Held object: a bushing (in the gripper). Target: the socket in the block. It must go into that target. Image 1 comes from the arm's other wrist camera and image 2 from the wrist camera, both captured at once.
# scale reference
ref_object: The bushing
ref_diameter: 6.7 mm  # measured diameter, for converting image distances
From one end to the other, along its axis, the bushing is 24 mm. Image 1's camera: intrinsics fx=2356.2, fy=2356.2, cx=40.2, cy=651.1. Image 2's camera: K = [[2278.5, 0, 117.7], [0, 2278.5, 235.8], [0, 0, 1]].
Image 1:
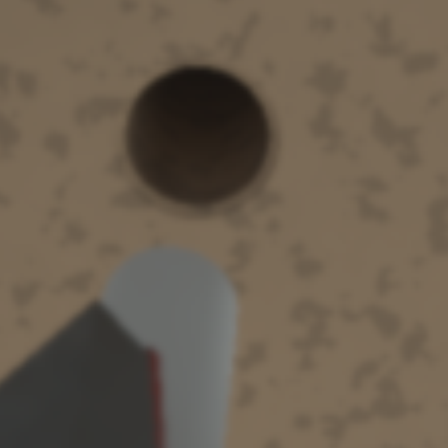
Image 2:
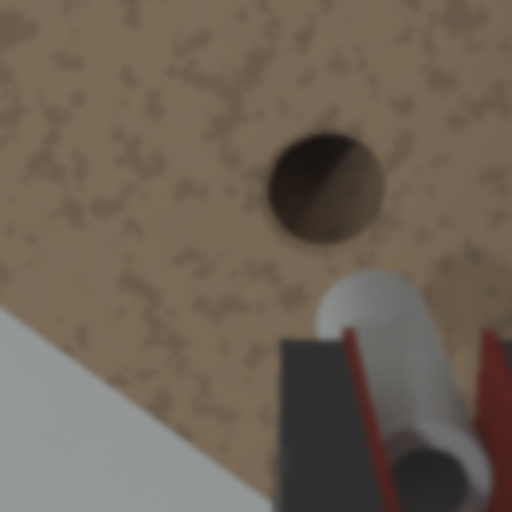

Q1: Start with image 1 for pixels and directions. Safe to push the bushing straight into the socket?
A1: Yes. It's lined up and straight, so guide it straight in.
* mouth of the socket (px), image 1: (196, 140)
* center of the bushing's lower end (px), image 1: (169, 310)
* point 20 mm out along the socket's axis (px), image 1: (173, 268)
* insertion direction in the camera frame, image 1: [0.11, -0.51, 0.85]
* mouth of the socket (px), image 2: (327, 191)
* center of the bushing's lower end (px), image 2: (371, 321)
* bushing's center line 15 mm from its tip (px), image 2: (404, 418)
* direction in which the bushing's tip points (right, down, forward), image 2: [-0.01, -0.32, 0.95]
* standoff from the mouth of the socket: 25.8 mm
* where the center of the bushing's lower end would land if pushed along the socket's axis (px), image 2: (327, 194)
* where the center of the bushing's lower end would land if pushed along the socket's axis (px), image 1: (199, 137)
